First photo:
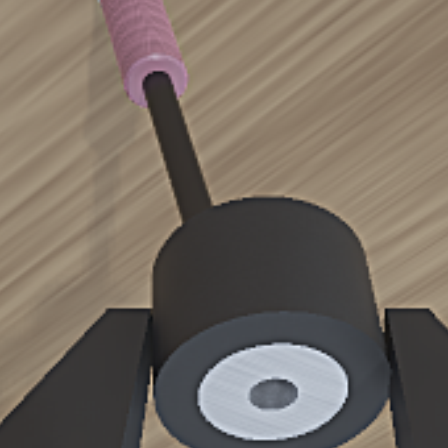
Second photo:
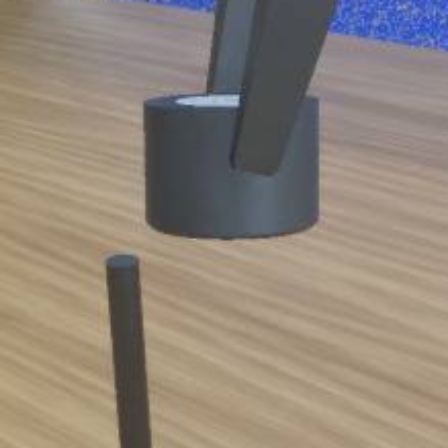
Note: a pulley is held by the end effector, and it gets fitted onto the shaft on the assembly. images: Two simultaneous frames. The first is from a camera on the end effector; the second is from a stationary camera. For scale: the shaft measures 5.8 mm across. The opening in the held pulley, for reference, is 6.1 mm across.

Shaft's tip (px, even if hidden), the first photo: (236, 336)
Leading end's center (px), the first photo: (259, 276)
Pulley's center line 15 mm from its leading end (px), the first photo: (269, 360)
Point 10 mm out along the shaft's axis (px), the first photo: (252, 388)
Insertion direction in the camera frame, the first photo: [-0.25, -0.77, 0.59]
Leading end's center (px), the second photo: (232, 223)
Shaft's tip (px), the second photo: (121, 260)
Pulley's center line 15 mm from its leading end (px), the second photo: (231, 134)
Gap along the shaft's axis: 6 mm
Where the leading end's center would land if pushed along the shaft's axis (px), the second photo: (233, 254)
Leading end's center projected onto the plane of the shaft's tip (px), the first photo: (249, 247)
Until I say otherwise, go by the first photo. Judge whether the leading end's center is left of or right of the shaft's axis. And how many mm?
6 mm right
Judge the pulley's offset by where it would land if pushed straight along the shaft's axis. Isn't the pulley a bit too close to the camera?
Yes
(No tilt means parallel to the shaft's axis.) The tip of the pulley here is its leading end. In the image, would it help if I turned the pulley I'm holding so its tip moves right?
No
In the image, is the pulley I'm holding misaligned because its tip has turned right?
Yes
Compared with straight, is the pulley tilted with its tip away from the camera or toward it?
It's tilted with its tip away from the camera.
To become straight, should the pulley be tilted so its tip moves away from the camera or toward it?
It should be tilted so its tip moves toward the camera.
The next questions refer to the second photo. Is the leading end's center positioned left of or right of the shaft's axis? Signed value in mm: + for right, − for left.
19
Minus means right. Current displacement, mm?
-19 mm
